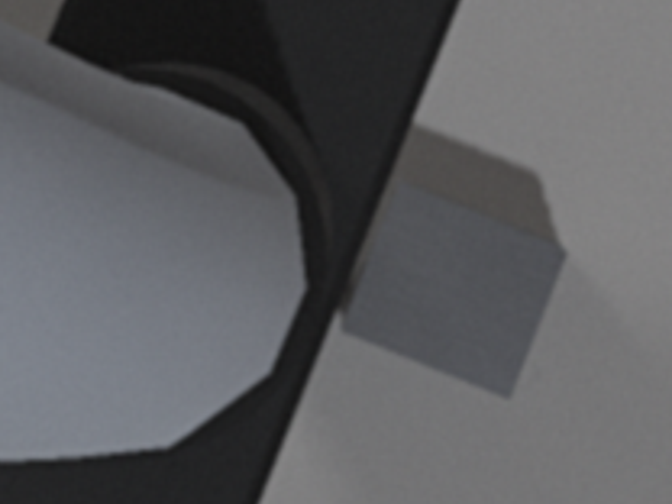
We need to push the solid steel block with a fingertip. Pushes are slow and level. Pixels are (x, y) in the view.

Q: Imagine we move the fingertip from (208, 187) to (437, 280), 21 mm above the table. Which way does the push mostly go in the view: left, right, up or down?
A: right

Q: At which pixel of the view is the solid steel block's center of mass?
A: (452, 284)

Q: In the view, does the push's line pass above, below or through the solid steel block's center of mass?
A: Through it

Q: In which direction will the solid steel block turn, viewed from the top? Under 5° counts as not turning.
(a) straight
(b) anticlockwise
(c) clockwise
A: a
